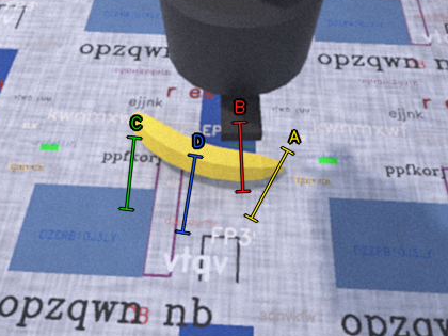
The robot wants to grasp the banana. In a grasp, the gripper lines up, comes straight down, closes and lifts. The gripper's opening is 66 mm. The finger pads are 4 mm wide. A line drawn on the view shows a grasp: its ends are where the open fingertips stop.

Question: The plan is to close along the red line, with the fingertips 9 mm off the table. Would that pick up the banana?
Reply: Yes.
